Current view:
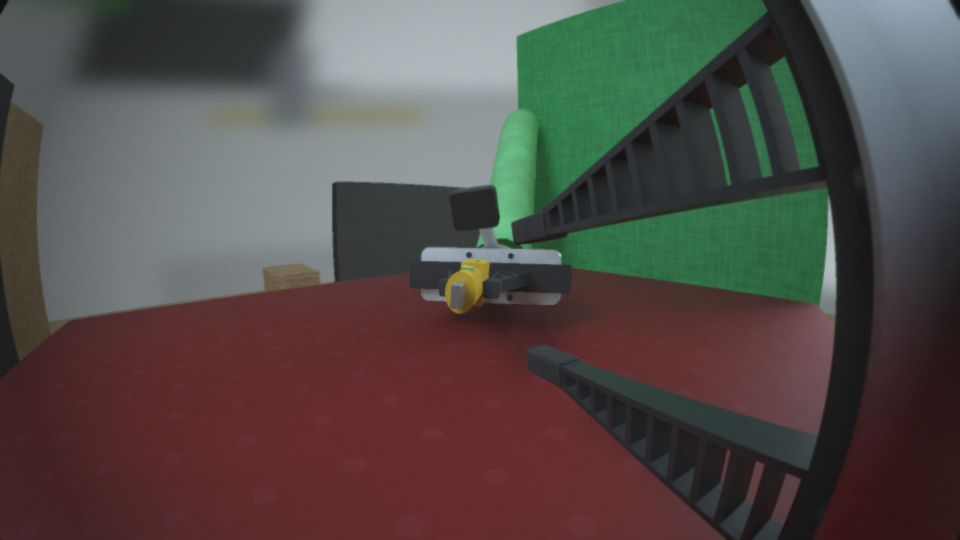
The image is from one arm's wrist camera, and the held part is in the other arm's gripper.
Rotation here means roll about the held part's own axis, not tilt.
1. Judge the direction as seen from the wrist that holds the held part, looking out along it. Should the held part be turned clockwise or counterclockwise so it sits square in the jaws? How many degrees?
Clockwise, 4°

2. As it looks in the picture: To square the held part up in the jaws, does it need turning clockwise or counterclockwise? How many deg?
Counterclockwise, 4°

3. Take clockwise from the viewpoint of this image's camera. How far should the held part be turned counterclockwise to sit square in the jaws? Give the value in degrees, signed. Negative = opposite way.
+4
